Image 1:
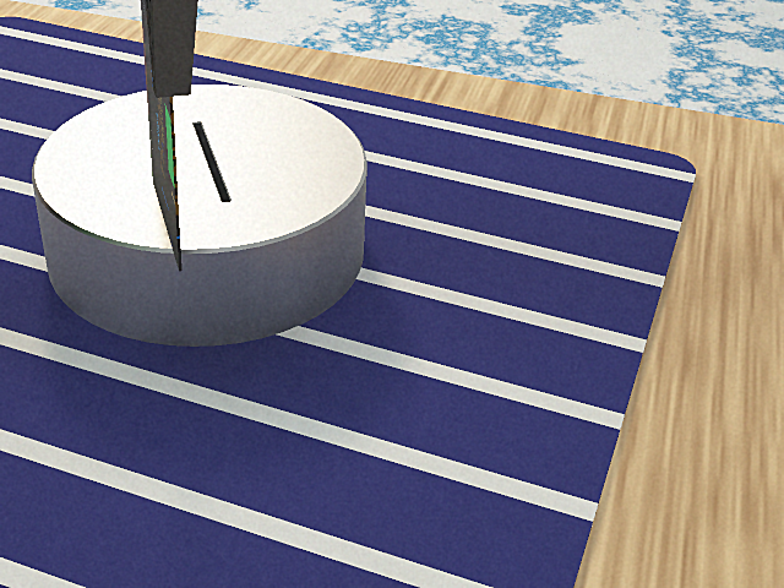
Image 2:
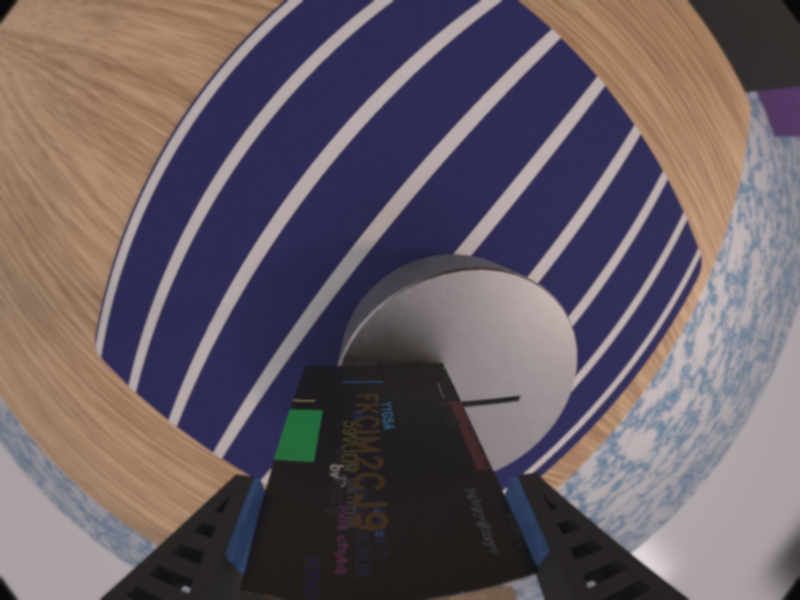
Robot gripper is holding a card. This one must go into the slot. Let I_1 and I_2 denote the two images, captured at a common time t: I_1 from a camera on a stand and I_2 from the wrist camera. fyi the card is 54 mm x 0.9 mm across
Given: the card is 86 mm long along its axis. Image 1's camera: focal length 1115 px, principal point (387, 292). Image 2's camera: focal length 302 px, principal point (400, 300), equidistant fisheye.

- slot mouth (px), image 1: (210, 159)
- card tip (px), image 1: (166, 224)
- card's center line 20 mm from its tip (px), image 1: (163, 168)
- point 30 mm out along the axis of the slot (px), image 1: (206, 80)
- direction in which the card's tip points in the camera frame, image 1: [-0.06, 0.81, 0.58]
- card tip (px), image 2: (374, 366)
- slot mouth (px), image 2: (462, 404)
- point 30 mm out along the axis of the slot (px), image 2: (483, 450)
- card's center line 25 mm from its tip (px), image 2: (376, 405)
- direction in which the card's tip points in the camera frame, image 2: [-0.10, -0.30, 0.95]
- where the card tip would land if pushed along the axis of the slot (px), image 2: (374, 365)
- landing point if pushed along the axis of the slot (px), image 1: (166, 225)

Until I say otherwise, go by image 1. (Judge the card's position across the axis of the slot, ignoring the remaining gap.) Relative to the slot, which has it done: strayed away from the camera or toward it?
toward

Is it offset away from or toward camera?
Toward

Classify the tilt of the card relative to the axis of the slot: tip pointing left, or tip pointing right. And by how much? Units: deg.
1 degree left

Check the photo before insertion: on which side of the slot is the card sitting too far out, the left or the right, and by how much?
The left, 16 mm

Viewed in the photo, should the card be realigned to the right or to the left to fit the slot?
Right

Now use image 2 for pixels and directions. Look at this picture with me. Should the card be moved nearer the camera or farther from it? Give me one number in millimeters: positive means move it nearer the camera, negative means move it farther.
-30 mm
